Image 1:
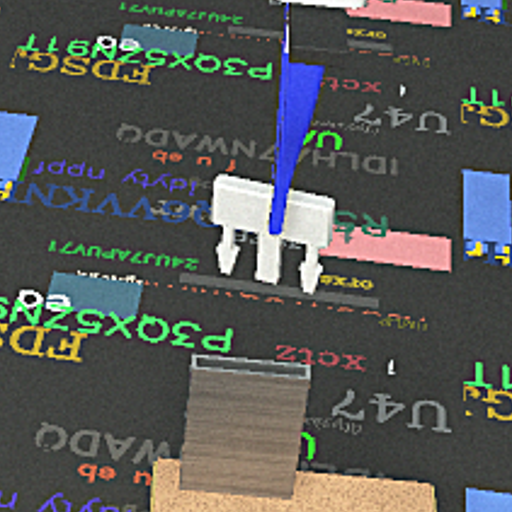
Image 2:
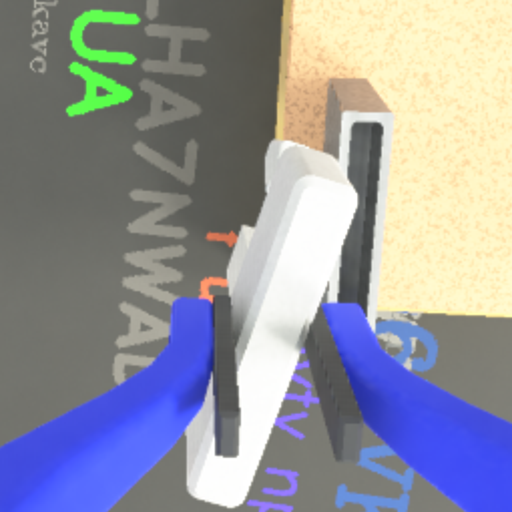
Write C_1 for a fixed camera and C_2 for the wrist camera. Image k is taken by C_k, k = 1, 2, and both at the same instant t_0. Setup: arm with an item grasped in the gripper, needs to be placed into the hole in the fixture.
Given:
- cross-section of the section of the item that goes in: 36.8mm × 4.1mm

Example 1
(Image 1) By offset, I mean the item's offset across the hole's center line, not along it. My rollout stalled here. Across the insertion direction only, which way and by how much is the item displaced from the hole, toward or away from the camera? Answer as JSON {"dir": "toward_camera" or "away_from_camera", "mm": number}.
{"dir": "away_from_camera", "mm": 18}
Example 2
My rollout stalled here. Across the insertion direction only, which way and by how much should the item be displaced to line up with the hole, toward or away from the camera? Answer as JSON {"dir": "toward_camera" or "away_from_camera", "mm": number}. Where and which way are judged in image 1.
{"dir": "toward_camera", "mm": 18}
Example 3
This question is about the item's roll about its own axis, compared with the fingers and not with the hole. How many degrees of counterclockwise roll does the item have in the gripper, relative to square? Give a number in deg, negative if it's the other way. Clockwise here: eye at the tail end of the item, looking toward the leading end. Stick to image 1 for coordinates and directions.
-16
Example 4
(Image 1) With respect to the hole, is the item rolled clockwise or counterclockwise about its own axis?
Clockwise
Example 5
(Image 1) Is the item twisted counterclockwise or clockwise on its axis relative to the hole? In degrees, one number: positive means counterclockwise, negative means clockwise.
-16
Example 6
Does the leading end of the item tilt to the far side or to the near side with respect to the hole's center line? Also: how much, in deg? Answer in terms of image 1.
5 degrees to the far side
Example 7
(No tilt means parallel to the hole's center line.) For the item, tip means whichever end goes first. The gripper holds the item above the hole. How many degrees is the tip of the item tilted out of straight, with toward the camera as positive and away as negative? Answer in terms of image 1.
-5°
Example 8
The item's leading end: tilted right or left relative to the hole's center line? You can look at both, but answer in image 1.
Right
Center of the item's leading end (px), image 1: [268, 278]
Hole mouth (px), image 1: [250, 366]
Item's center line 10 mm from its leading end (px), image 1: [269, 257]
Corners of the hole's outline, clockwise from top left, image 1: [196, 357], [305, 367], [306, 376], [195, 366]
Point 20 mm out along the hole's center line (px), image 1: [256, 321]
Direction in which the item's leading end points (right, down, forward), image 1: [0.01, 0.78, 0.62]
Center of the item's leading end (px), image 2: [247, 251]
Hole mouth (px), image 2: [358, 237]
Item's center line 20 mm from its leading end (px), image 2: [256, 297]
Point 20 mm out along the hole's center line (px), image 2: [366, 269]
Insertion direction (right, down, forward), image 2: [0.17, -0.31, 0.94]
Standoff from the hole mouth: 25 mm
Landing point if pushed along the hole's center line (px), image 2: [251, 214]
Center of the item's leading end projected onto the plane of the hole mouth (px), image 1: [260, 336]
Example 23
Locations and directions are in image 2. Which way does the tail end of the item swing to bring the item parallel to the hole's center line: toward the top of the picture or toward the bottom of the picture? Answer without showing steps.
Up
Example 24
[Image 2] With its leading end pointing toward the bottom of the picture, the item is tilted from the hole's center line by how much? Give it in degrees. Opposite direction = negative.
-3
